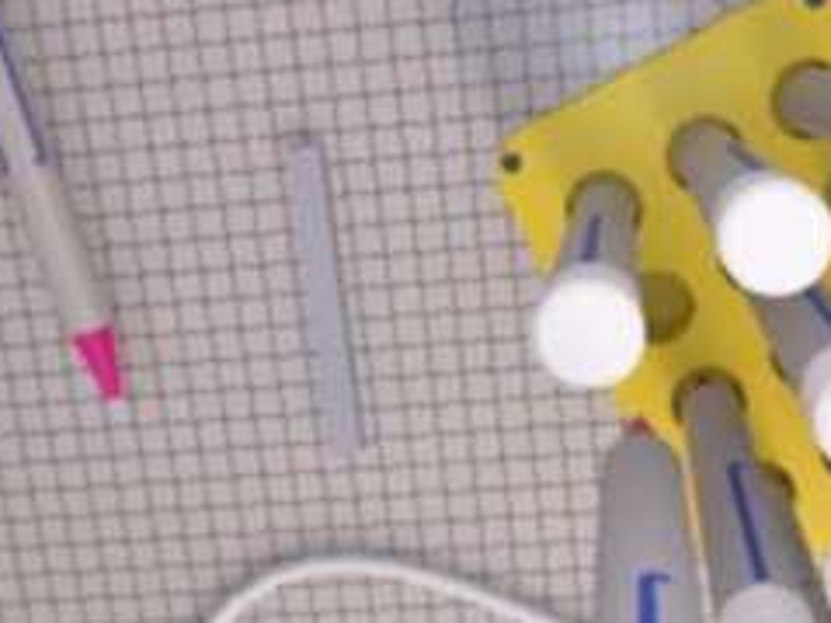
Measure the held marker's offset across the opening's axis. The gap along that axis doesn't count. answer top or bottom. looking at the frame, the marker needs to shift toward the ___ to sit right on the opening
top
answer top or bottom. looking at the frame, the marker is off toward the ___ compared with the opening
bottom
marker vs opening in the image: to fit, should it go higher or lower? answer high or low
high
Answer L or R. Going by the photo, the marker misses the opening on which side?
L
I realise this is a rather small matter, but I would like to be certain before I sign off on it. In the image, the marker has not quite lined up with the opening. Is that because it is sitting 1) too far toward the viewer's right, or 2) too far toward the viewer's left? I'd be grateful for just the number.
2
